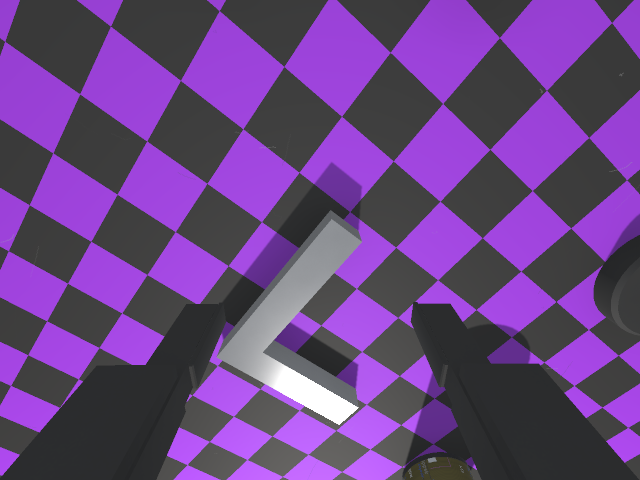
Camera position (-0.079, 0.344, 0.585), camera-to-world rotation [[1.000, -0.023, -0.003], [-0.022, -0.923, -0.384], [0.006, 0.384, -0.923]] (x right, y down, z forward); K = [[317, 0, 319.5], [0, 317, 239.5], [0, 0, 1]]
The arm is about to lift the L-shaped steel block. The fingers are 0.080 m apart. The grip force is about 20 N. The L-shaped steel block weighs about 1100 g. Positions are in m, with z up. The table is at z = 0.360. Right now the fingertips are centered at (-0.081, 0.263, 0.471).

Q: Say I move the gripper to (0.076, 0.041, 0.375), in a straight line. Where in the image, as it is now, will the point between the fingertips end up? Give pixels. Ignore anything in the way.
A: (484, 439)

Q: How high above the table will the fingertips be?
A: 0.015 m

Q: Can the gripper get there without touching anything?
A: Yes.

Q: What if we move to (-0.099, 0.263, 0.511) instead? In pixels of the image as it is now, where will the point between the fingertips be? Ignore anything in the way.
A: (262, 388)

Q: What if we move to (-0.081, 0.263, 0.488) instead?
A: (318, 339)
